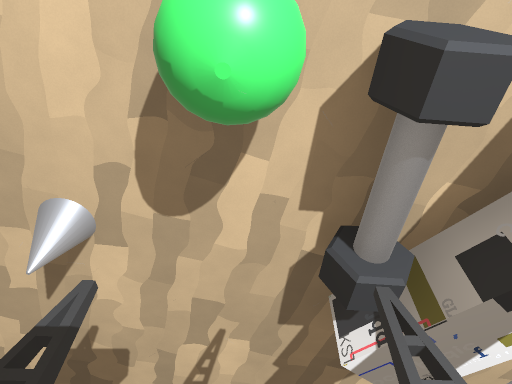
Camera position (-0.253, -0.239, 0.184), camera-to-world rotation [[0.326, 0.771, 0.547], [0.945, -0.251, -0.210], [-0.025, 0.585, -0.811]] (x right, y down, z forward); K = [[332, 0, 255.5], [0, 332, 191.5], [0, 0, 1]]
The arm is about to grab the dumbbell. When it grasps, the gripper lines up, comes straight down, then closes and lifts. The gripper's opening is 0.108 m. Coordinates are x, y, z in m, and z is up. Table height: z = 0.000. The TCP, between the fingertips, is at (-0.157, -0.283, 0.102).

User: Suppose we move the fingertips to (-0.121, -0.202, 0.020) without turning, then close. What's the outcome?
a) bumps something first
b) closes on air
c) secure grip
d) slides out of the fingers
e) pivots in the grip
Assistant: c
